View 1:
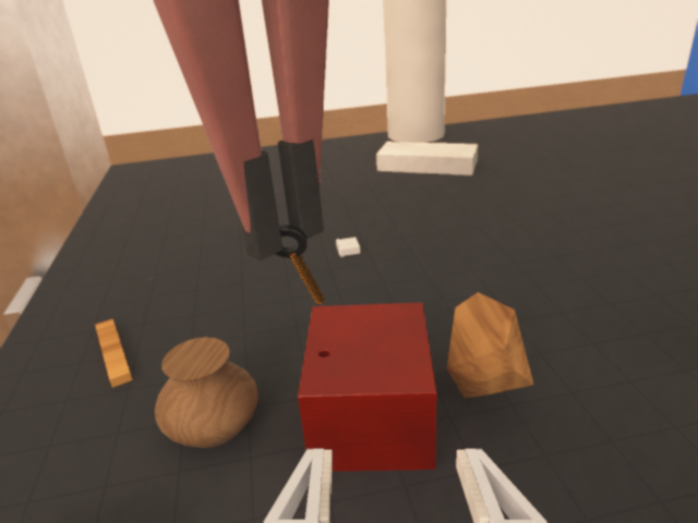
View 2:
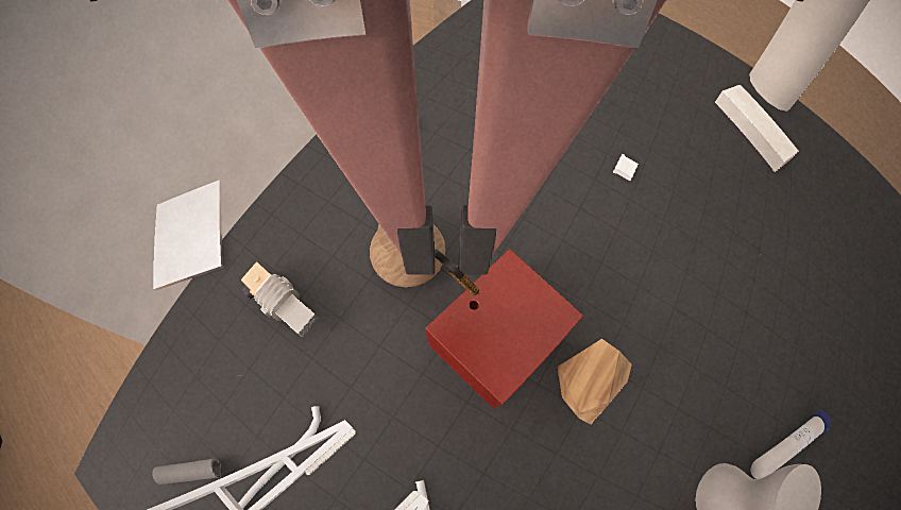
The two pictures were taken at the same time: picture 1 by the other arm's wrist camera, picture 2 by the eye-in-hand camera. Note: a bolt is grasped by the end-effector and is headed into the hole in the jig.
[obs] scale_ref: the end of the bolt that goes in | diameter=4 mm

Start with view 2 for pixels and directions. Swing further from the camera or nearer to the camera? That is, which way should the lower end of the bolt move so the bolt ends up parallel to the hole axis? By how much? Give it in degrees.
5.2° nearer
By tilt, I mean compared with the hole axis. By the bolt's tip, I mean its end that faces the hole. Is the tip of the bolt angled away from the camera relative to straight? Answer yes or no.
yes
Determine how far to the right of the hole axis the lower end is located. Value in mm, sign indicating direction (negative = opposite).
-1
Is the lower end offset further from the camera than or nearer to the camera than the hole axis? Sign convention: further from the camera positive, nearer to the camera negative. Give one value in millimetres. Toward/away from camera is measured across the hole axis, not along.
-3
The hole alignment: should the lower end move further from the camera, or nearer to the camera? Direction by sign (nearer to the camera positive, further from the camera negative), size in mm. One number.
-3
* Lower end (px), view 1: (320, 300)
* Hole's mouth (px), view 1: (324, 353)
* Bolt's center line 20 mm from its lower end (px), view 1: (300, 265)
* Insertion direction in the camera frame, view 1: [0.07, 0.87, 0.49]
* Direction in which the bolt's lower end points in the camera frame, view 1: [0.31, 0.68, 0.67]
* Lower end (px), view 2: (475, 291)
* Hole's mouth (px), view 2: (474, 304)
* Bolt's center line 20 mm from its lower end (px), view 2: (459, 276)
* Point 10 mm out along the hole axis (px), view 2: (475, 298)
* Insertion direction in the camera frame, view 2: [0.00, 0.39, 0.92]
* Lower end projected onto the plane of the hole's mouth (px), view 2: (471, 310)
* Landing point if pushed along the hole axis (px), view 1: (326, 357)
